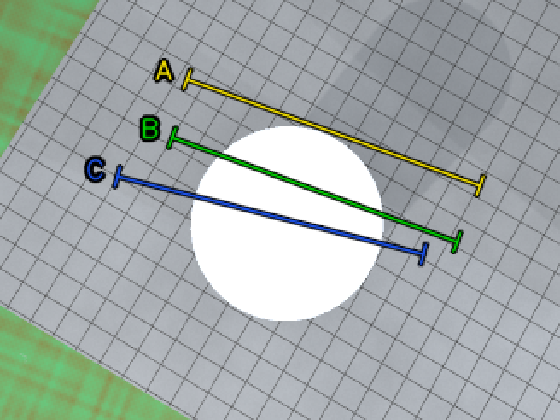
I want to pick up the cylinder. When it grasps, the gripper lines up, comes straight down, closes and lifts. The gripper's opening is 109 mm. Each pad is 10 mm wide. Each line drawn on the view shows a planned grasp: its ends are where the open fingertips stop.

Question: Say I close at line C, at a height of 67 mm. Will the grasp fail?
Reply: No
